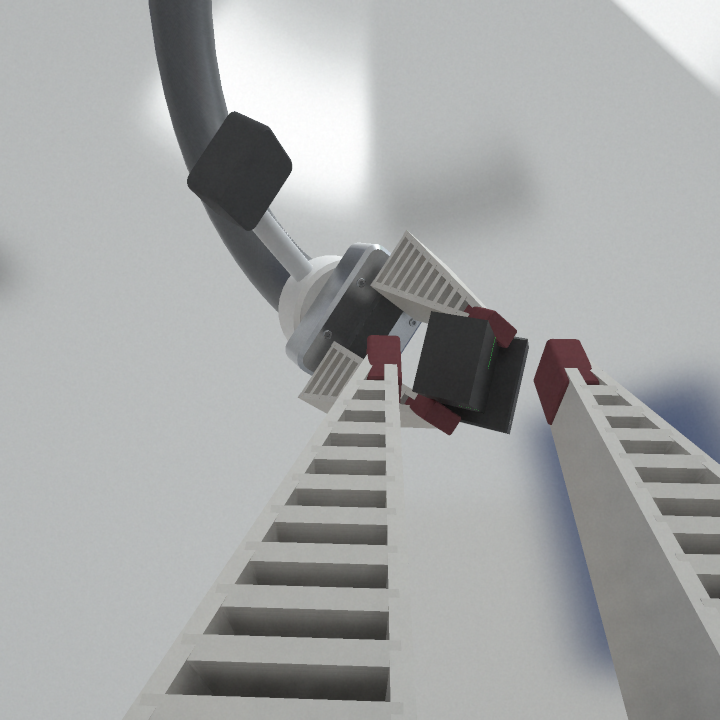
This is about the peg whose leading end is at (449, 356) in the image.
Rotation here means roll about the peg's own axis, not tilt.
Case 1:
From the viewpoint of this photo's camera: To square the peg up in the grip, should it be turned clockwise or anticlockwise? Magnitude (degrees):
19° clockwise

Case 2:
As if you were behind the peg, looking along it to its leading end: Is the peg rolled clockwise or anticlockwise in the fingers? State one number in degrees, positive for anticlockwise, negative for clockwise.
-19

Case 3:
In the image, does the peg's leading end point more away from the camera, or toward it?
Toward

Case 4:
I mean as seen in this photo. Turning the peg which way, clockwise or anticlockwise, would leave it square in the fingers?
Clockwise

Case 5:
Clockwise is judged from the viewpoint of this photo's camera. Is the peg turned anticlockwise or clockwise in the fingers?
Anticlockwise
